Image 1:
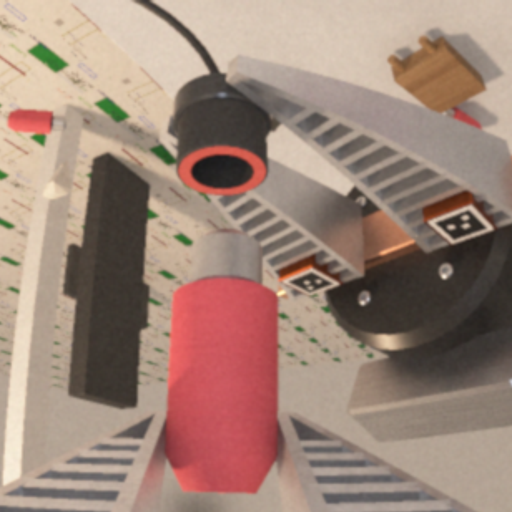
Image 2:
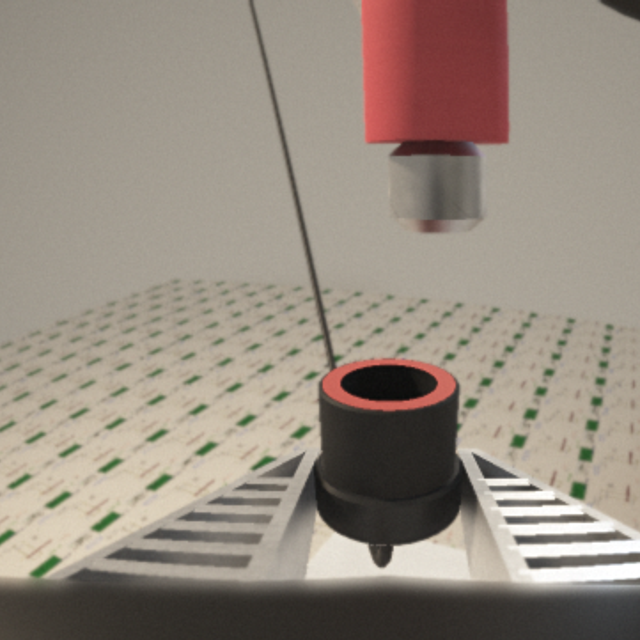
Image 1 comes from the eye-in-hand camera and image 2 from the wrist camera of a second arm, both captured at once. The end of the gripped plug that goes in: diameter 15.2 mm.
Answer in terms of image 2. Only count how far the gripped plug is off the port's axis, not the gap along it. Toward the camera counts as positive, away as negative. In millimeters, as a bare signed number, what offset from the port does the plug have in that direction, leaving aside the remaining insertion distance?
-4.9
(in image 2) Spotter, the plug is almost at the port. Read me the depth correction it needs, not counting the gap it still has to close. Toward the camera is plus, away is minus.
+4.9 mm
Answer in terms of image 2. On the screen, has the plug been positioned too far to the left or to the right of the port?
It has been positioned too far to the right.
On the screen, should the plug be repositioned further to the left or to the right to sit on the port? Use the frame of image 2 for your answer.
It should be repositioned further to the left.
